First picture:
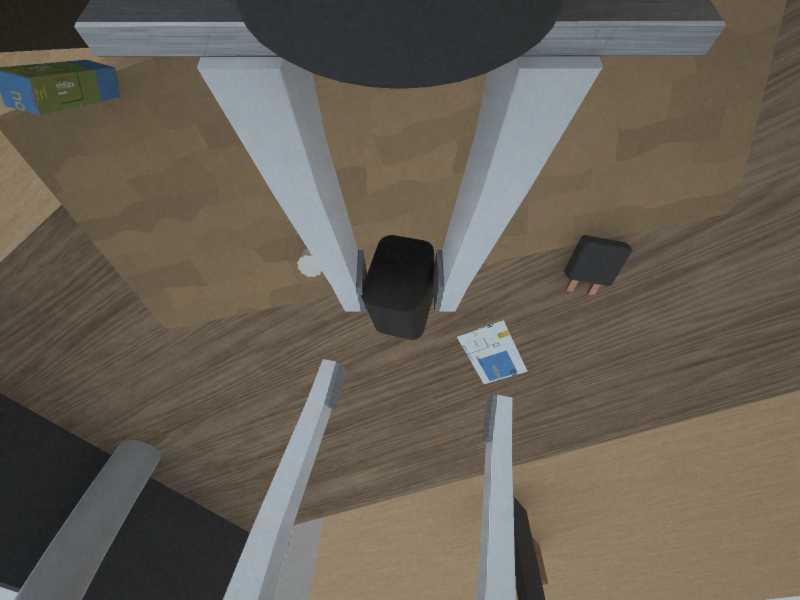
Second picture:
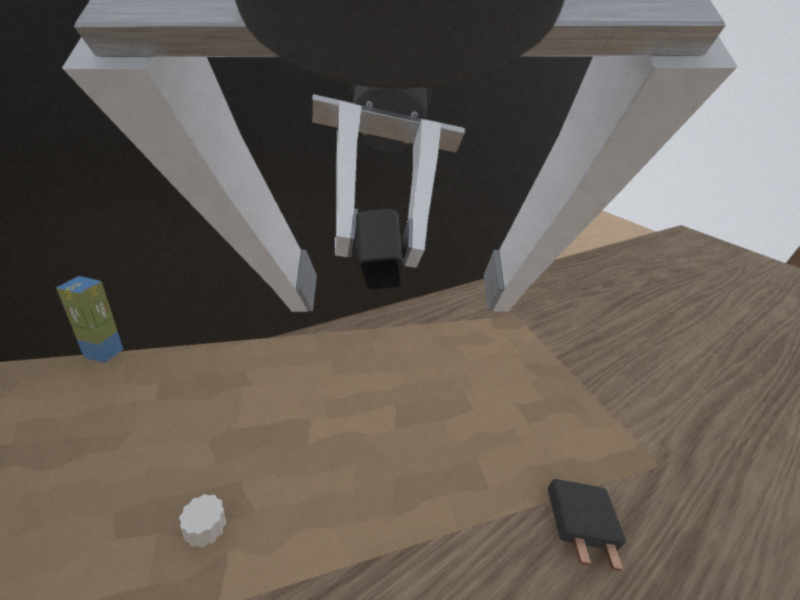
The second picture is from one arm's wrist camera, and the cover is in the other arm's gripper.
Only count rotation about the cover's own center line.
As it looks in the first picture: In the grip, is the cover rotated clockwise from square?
Yes
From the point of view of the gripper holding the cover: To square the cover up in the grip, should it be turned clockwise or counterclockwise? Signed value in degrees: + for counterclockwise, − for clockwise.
16
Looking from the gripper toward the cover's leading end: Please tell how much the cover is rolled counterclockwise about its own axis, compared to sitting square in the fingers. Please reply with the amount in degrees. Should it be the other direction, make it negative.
-16
